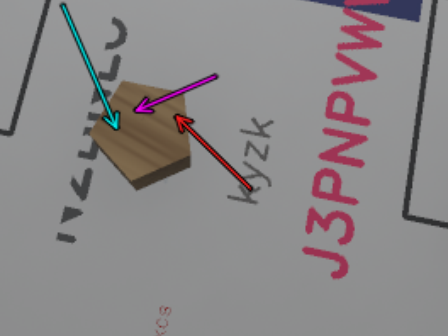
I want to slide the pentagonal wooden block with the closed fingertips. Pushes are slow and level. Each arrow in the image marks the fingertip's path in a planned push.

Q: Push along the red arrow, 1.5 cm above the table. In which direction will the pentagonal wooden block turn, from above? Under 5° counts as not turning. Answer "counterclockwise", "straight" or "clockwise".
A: counterclockwise
